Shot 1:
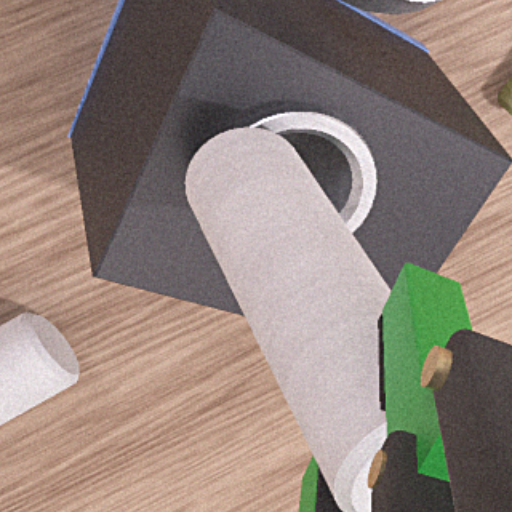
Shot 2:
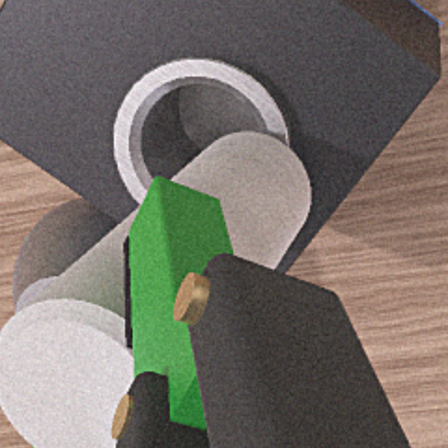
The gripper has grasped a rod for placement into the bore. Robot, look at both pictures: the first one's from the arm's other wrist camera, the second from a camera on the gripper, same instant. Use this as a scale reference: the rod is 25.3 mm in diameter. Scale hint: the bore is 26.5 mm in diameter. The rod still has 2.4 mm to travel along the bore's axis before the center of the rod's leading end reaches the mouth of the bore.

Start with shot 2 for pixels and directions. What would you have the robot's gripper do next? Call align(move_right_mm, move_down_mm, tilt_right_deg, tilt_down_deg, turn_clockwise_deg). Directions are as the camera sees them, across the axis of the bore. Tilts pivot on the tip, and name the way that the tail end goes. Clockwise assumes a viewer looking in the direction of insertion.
align(-11.7, -7.1, 5, 1, 0)
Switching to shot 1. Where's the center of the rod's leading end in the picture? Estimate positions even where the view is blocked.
(243, 177)
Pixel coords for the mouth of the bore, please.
(298, 190)
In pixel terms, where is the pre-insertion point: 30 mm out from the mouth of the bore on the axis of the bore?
(334, 267)
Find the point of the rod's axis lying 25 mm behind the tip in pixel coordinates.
(280, 242)
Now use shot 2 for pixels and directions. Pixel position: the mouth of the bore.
(199, 150)
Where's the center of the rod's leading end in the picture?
(253, 189)
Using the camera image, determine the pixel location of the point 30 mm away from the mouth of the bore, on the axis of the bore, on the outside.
(164, 195)
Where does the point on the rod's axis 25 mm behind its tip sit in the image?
(219, 229)
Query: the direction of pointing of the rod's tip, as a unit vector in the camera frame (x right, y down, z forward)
[0.25, -0.43, 0.87]
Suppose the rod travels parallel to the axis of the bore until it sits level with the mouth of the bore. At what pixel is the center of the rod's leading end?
(255, 186)
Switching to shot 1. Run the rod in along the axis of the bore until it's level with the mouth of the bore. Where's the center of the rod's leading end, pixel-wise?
(241, 172)
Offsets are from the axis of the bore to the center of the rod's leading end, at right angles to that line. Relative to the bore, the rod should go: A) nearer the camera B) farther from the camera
B
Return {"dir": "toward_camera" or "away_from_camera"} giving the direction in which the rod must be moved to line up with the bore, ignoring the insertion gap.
{"dir": "away_from_camera"}
